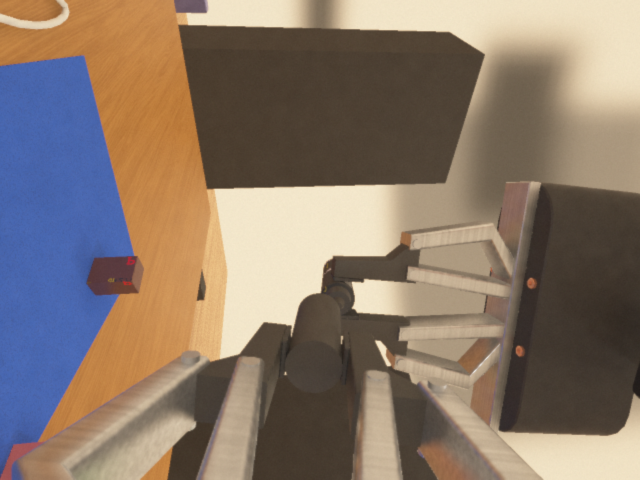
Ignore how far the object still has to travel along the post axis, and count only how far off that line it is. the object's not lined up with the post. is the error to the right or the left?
to the left
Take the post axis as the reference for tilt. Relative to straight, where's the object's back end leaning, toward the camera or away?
It's leaning away from the camera.
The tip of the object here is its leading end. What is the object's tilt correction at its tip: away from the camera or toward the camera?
The tip needs 5° away from the camera.
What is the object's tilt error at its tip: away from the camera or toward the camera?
The tip is off by 5° toward the camera.
